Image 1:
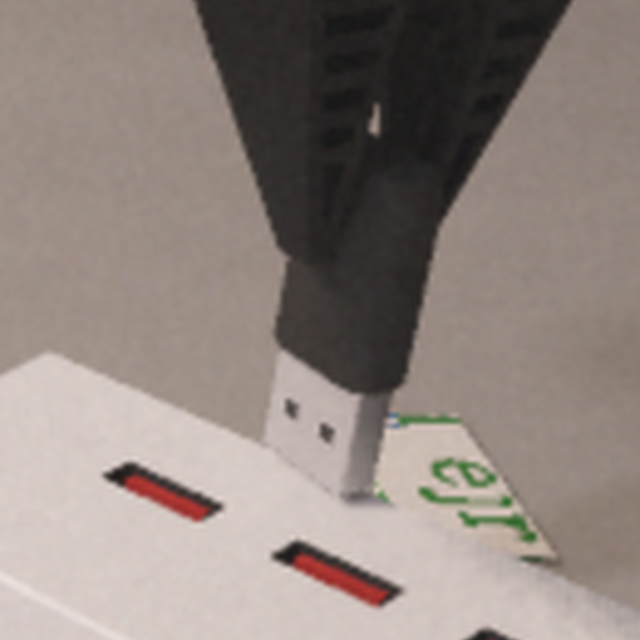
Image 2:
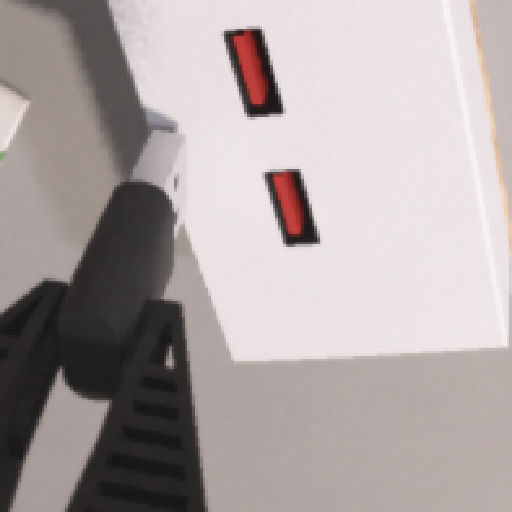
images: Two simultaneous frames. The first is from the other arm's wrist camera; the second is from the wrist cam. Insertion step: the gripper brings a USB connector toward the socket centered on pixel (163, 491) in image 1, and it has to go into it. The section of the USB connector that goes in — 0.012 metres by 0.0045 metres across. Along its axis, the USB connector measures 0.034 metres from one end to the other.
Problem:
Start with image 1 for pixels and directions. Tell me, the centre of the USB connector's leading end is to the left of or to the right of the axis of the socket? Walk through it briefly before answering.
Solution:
Tip at (316, 465), socket at (163, 491)
Gap along the axis ≈ 1.3 mm
Pushed straight in, it lands at (315, 476)
Its miss has a component of 147.9 px right
Scale that way ≈ 10.14 px/mm
Offset = 147.9 / 10.14 = 14.6 mm
Answer: right

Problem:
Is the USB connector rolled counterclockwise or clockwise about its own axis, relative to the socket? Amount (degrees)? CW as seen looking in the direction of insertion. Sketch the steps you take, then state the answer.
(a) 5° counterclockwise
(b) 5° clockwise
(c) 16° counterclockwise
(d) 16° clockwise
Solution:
Across its tip, its midline runs from (278, 438) to (356, 493)
Matched to the socket, that would run from (267, 442) to (367, 488)
So it's rolled about 16° clockwise
Answer: d

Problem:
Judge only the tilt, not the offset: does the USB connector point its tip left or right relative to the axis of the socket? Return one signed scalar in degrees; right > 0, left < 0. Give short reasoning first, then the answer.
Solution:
Tip at (316, 465)
30 mm back along its center line: (370, 195)
If it were straight, that would be at (363, 193)
The difference has a component of 8.0 px right
At about 10.92 px/mm, that's 8.0 / 10.92 = 0.7 mm
Its rear end leans asin(0.7 / 30) = 1° that way, so its tip points left
Answer: -1

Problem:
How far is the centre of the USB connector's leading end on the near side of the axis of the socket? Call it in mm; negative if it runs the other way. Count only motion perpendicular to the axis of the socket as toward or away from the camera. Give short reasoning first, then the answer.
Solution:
Image 1: tip at (316, 465), socket at (163, 491)
Image 2: tip at (169, 169), socket at (292, 208)
Let g be the gap along the axis, d the offset away from image 1's camera, and s the offset to the right in image 1
s ≈ 14.6 mm
In image 1 it looks 4.5 mm out along the axis: 0.86 g + 0.5 d - 0.02 s = 4.5
In image 2 it looks -16.1 mm across the axis (right is positive): -0.56 d - 0.83 s = -16.1
Solving: g = 1.4 mm, d = 7.1 mm
Answer: -7.1

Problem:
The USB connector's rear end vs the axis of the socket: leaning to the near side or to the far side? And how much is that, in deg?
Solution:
0°
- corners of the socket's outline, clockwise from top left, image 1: (98, 476), (129, 460), (228, 506), (198, 524)
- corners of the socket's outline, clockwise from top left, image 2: (262, 171), (300, 168), (321, 244), (284, 246)
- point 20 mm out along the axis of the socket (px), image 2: (264, 317)
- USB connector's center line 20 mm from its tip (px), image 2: (125, 272)
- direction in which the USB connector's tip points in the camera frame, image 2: [0.13, -0.49, 0.86]
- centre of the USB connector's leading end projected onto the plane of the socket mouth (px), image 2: (172, 163)

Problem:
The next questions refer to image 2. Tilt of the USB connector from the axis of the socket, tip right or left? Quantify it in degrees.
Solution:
right, 1°
